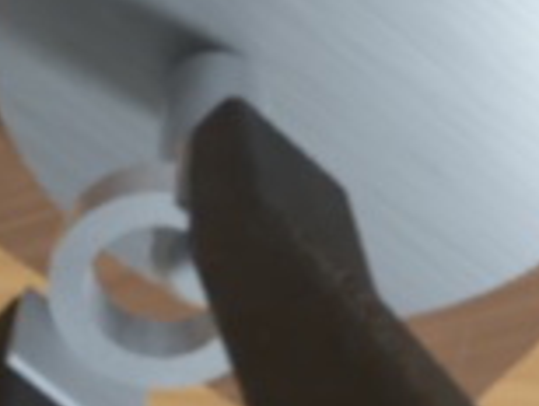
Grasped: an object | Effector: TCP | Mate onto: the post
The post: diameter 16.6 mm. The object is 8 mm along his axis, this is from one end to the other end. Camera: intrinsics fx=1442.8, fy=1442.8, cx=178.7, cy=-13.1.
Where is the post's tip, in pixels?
(215, 262)
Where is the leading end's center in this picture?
(163, 258)
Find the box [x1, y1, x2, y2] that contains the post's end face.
[165, 220, 264, 304]
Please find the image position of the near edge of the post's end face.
(216, 220)
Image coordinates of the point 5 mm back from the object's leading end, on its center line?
(161, 280)
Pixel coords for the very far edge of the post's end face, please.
(213, 304)
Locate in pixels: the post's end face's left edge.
(165, 261)
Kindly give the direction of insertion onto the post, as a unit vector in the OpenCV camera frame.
[0.02, -0.38, 0.93]
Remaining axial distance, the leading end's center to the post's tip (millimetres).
7.5 mm
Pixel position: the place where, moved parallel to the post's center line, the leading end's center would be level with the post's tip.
(165, 225)
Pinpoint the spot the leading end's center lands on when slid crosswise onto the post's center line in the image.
(215, 296)
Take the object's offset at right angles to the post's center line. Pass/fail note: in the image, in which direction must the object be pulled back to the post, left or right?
Right
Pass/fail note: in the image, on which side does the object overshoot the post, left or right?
Left
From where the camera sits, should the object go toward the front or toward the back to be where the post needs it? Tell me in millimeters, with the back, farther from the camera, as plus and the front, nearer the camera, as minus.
+5.3 mm
